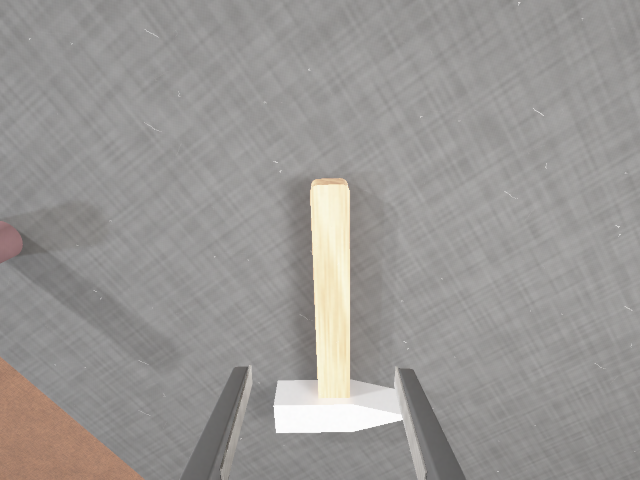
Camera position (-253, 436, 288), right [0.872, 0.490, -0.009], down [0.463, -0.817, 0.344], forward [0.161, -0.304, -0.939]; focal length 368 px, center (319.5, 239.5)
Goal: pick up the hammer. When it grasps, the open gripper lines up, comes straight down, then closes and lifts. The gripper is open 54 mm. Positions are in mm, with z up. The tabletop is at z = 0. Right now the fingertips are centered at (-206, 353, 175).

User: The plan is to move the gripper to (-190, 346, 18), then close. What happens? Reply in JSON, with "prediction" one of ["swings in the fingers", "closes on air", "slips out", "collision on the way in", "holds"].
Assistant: {"prediction": "swings in the fingers"}
